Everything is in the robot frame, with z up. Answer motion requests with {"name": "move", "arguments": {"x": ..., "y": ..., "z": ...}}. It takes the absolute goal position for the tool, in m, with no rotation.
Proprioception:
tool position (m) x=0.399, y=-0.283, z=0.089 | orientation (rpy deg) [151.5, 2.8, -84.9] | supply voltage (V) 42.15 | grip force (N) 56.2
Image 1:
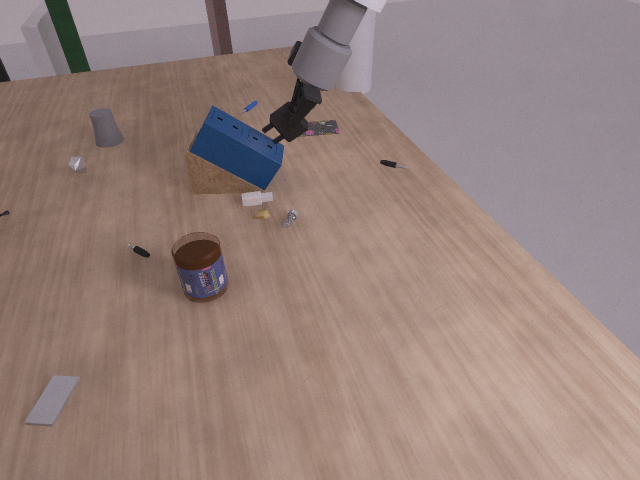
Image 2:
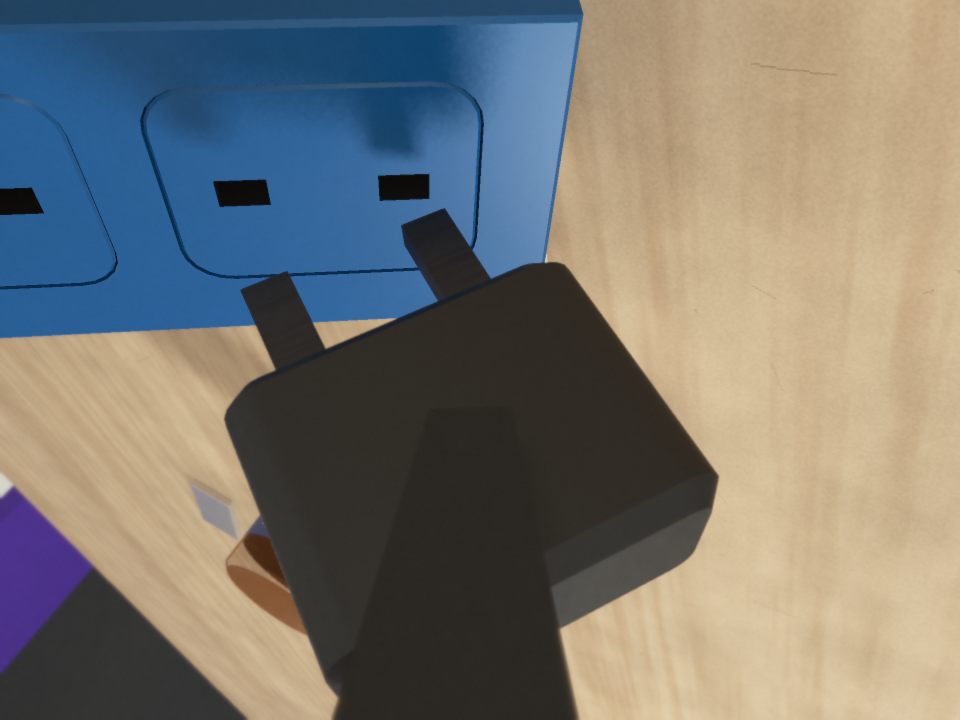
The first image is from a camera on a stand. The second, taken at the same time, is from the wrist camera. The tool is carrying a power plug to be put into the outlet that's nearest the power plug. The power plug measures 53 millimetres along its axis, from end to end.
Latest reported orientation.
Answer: [151.5, 2.8, -84.9]
